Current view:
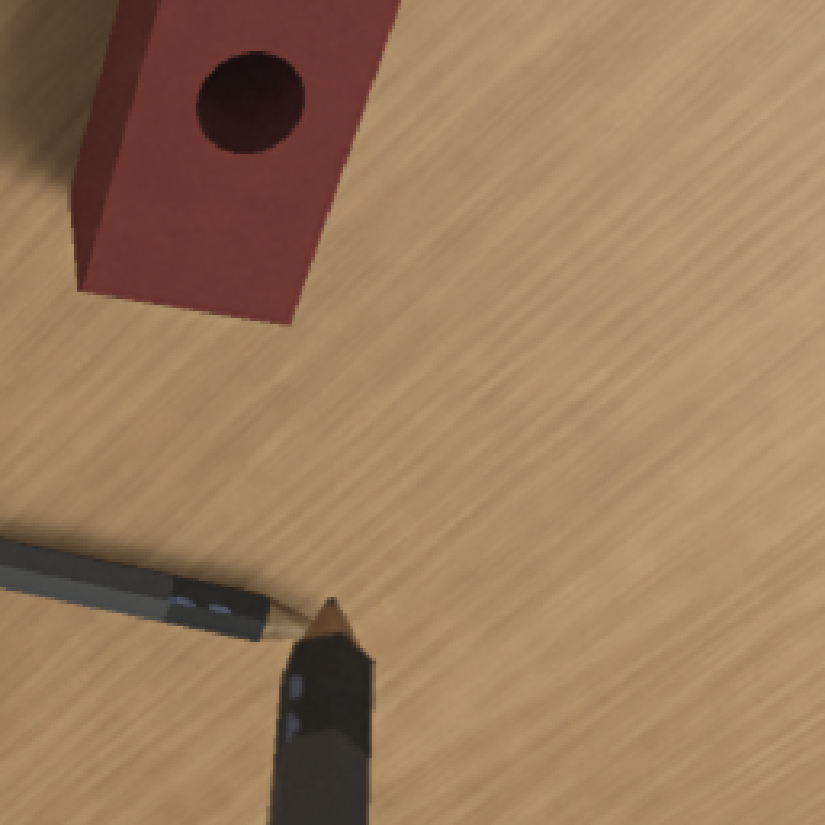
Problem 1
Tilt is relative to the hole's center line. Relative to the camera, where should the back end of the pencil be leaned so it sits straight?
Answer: Away from the camera
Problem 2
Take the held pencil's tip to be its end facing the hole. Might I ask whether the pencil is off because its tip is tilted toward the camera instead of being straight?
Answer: No
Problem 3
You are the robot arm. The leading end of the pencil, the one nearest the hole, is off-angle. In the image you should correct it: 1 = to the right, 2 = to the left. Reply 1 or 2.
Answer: 2
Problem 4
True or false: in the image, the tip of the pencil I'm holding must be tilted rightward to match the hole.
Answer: False
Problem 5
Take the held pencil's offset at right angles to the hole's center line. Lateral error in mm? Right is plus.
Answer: -3 mm
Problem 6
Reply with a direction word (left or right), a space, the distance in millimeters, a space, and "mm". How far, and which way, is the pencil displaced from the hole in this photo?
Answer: left 3 mm
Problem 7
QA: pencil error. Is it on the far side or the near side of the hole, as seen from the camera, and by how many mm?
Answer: Far side, 2 mm
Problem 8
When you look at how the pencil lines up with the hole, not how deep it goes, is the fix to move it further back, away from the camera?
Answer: No
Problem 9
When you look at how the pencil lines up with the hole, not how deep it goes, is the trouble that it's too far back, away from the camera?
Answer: Yes
